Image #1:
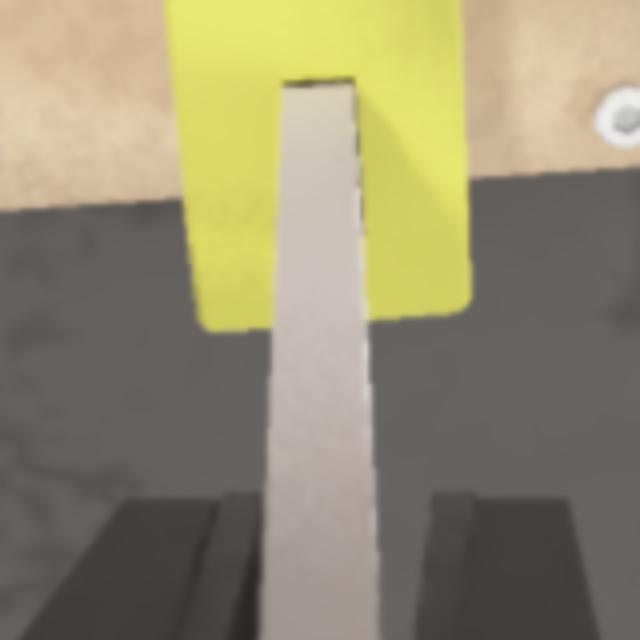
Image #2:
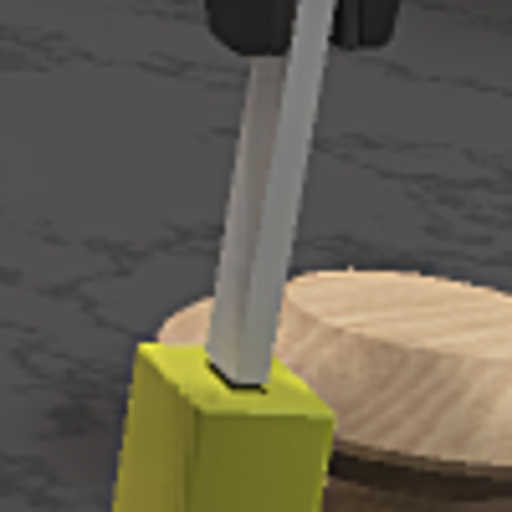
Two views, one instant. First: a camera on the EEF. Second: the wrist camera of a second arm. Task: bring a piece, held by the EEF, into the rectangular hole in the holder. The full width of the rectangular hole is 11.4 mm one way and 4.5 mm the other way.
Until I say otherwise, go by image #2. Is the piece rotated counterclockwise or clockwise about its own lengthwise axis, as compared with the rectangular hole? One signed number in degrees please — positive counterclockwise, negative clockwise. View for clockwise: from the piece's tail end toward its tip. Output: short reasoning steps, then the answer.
Across its tip, its midline runs from (218, 367) to (252, 369)
Matched to the rectangular hole, that would run from (218, 367) to (252, 369)
So it's rolled about 0°
So: 0
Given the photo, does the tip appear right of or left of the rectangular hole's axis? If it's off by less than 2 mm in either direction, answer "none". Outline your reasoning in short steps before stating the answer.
Tip at (235, 368), rectangular hole at (235, 377)
Gap along the axis ≈ 1.1 mm
Pushed straight in, it lands at (234, 376)
Its miss has a component of 0.9 px left
Scale that way ≈ 8.4 px/mm
Offset = 0.9 / 8.4 = 0.1 mm
So: none
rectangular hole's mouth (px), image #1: (324, 159)
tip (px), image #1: (323, 167)
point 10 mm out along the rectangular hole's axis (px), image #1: (324, 241)
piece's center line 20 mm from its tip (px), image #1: (324, 351)
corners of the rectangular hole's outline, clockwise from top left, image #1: (281, 80), (355, 75), (365, 235), (294, 240)
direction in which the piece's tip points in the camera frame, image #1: [-0.15, -0.39, 0.91]
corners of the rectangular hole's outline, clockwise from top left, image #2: (202, 361), (237, 362), (268, 393), (232, 391)
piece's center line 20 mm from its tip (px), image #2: (263, 205)
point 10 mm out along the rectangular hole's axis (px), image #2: (248, 296)
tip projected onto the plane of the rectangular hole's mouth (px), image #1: (322, 158)
